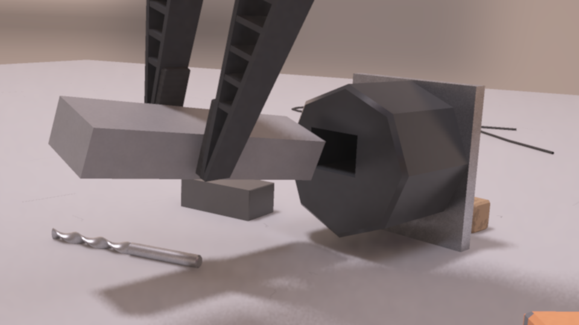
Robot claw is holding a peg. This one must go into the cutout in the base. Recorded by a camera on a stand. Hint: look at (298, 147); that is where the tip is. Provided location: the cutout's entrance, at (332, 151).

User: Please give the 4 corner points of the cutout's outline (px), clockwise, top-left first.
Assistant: (311, 126), (357, 135), (355, 177), (309, 167)

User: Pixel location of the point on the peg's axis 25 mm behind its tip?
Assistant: (245, 144)

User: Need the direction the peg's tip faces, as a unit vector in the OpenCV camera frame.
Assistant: [0.73, 0.02, 0.69]

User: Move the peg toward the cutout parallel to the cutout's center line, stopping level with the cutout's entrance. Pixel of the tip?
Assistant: (319, 144)

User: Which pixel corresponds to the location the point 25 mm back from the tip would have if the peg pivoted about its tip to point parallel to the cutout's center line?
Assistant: (246, 154)

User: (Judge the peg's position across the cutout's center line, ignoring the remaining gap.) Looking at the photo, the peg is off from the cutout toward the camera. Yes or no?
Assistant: No

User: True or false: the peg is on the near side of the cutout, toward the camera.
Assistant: False

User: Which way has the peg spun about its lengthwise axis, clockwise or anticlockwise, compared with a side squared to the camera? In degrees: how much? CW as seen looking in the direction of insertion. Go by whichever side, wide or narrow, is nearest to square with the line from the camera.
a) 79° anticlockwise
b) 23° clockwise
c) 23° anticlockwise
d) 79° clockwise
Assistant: b

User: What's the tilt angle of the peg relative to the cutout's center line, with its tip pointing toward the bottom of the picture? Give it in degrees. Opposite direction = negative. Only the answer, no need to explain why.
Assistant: 8

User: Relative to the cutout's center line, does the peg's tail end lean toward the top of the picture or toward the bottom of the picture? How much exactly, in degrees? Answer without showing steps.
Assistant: up, 8°

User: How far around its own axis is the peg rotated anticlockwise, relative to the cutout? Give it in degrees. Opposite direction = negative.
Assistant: -17

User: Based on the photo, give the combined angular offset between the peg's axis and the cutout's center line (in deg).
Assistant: 8°
